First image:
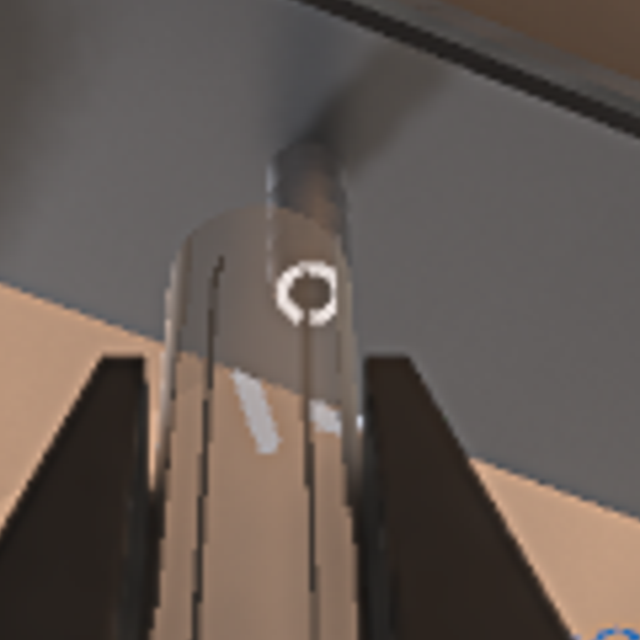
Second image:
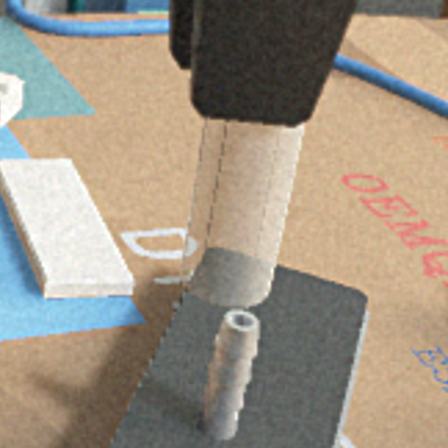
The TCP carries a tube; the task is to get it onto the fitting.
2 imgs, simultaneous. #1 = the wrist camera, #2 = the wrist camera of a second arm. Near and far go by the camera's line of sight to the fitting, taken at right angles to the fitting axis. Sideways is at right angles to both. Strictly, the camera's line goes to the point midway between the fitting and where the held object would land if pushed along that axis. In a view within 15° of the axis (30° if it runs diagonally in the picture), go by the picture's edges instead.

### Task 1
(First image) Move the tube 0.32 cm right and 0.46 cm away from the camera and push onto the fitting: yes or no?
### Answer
Yes. It's already straight, so go ahead.

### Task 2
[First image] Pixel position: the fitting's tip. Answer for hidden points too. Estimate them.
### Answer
(310, 293)

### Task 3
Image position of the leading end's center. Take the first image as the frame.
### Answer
(260, 285)

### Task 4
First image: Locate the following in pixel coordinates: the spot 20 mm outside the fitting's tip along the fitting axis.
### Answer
(316, 447)

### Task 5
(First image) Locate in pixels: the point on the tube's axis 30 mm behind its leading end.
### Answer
(256, 536)

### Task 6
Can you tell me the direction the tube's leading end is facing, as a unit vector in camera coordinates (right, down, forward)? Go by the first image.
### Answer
[0.01, -0.50, 0.87]

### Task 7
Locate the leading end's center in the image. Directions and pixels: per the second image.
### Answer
(224, 282)

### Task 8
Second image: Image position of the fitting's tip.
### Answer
(242, 320)

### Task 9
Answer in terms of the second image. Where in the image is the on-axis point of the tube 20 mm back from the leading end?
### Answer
(251, 139)

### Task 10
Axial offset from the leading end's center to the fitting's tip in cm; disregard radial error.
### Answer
0.77 cm

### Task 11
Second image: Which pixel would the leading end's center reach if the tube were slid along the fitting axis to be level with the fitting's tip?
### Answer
(212, 333)

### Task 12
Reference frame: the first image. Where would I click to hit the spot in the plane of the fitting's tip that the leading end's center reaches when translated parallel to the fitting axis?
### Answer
(260, 231)
